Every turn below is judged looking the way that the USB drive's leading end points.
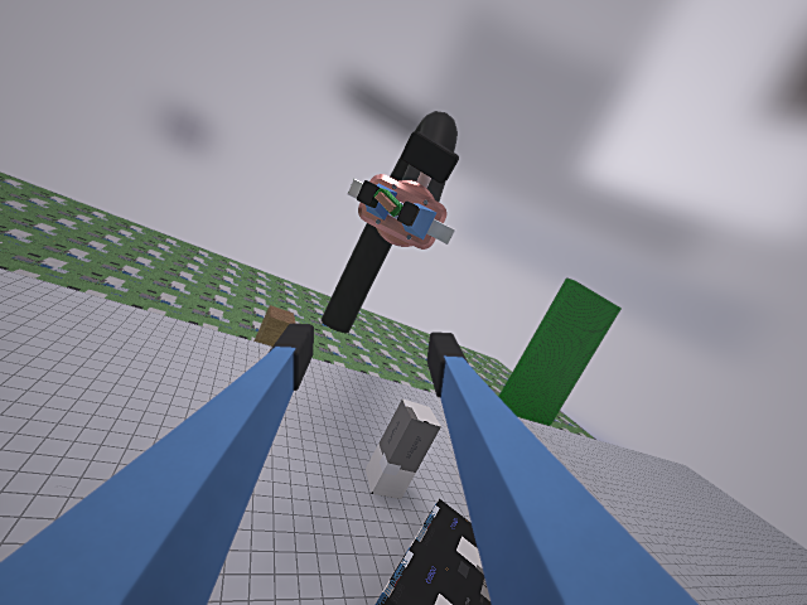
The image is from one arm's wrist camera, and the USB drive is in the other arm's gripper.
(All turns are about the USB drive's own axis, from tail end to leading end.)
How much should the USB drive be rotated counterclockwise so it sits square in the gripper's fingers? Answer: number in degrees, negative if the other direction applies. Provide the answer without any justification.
-19
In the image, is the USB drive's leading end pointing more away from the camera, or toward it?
Toward
